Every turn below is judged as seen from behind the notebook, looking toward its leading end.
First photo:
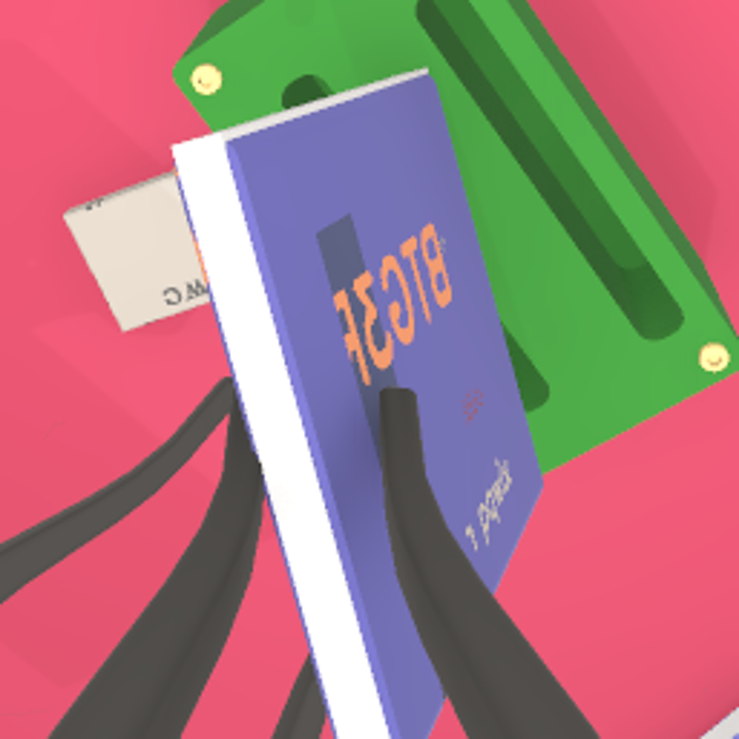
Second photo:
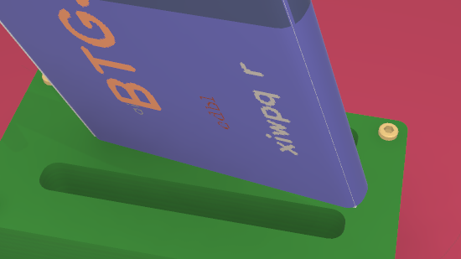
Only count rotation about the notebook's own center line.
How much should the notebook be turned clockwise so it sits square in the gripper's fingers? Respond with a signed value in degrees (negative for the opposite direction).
16

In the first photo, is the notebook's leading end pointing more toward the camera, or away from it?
away
